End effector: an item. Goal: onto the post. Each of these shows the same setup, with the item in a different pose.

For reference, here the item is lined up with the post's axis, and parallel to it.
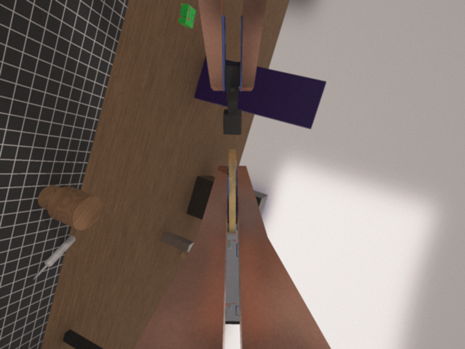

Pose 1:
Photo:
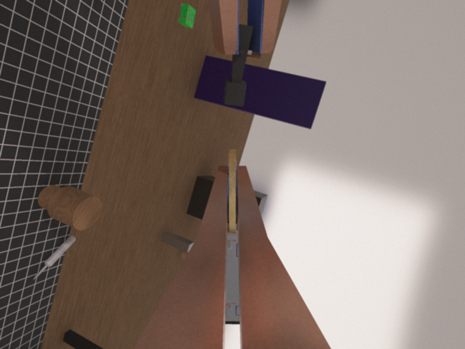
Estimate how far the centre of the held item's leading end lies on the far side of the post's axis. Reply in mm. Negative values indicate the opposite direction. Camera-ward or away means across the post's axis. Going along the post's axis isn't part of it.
-5.4

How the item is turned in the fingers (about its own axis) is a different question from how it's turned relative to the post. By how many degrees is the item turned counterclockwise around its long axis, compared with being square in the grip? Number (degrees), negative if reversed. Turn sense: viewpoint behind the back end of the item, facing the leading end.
-16
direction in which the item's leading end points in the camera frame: [-0.13, 0.88, 0.45]

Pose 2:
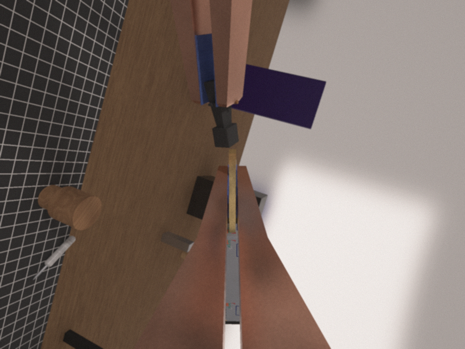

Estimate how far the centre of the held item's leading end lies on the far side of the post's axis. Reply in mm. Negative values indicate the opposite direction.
-1.4

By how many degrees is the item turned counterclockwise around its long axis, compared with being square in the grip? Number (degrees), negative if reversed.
0
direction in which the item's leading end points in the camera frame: [0.13, 0.90, 0.41]

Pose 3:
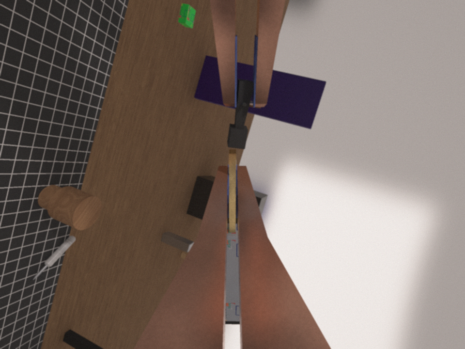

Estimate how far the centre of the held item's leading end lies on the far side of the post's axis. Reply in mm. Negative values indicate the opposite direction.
-1.2

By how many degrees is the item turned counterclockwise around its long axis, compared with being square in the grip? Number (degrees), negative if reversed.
4
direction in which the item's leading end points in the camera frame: [-0.15, 0.91, 0.38]

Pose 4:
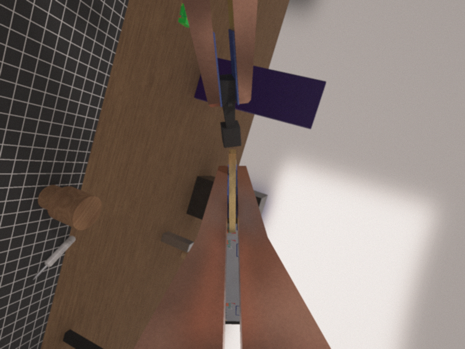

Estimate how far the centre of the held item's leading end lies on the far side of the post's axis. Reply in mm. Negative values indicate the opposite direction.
-3.1

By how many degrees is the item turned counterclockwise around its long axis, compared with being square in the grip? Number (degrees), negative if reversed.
0
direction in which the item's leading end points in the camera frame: [0.08, 0.85, 0.52]

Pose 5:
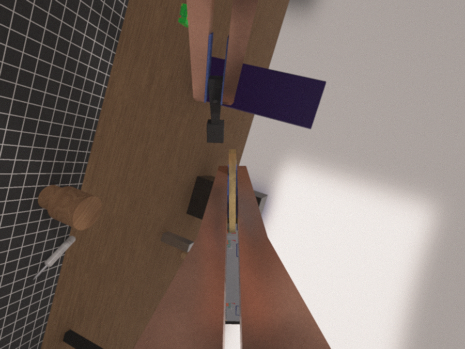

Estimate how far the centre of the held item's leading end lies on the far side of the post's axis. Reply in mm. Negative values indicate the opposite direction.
6.6

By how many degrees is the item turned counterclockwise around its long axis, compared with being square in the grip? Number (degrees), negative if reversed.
1
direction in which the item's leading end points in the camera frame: [-0.03, 0.89, 0.45]

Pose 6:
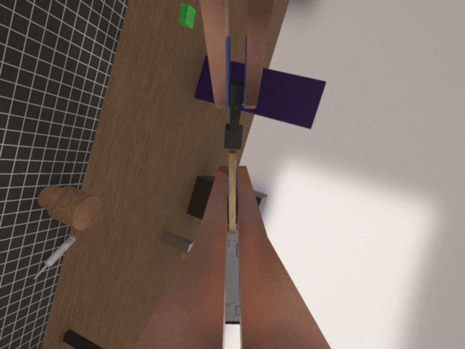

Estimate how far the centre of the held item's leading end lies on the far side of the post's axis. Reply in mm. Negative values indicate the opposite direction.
1.1

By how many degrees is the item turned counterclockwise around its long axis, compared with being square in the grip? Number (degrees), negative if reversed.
3
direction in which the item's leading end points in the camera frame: [-0.07, 0.87, 0.49]

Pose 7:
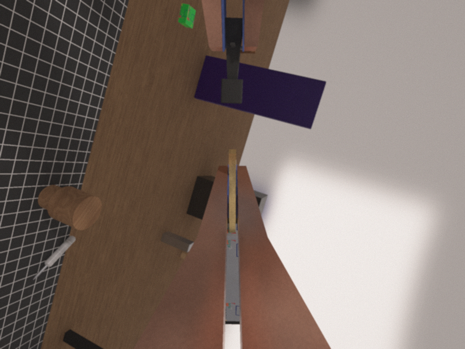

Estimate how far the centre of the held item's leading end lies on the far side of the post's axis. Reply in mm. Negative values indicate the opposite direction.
-11.2

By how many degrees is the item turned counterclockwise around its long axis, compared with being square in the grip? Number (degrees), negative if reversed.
0
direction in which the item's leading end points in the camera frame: [-0.04, 0.96, 0.29]
